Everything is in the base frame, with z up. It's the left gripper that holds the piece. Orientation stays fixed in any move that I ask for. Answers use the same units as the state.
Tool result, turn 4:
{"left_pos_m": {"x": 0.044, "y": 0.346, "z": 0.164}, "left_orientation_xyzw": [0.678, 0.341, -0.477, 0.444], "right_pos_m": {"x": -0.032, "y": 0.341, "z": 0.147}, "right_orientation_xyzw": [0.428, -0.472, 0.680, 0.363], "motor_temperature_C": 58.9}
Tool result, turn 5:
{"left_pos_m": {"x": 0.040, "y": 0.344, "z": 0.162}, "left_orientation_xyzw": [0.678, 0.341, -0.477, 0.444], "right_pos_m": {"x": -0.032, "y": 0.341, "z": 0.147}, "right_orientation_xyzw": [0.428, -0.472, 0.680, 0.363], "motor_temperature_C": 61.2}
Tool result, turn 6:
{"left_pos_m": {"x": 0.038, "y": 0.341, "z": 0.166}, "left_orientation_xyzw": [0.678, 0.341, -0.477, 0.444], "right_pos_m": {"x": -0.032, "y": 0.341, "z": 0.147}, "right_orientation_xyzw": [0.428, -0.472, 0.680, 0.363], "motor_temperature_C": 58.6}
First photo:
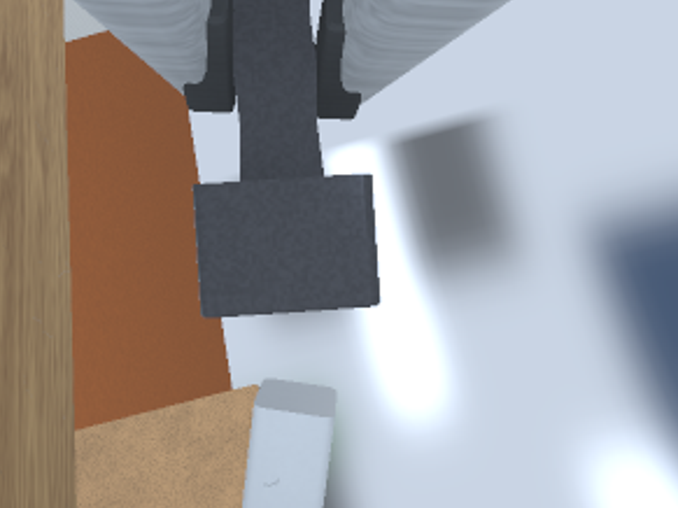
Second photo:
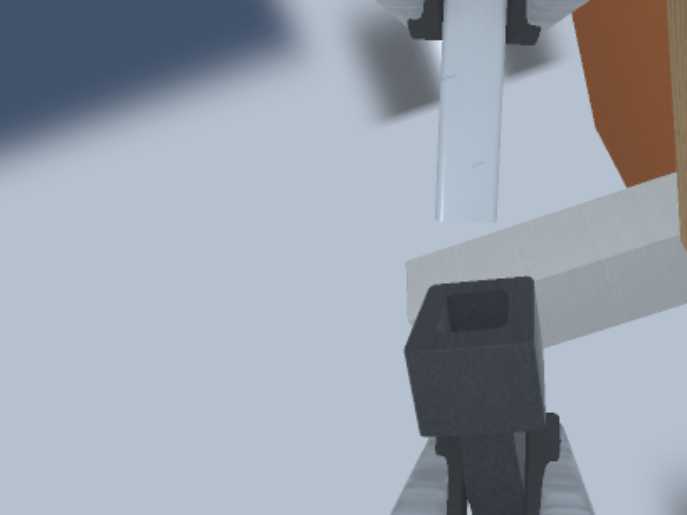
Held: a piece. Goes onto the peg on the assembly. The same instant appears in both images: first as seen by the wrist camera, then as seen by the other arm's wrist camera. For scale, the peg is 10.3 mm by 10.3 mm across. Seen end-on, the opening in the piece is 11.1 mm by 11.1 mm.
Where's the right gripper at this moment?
{"x": -0.032, "y": 0.341, "z": 0.147}
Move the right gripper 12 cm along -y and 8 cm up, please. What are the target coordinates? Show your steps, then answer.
Now at {"x": -0.032, "y": 0.341, "z": 0.147}
Move by {"x": 0.000, "y": -0.120, "z": 0.080}
x: -0.032 + 0.000 = -0.032
y: 0.341 - 0.120 = 0.221
z: 0.147 + 0.080 = 0.227
Final answer: {"x": -0.032, "y": 0.221, "z": 0.227}
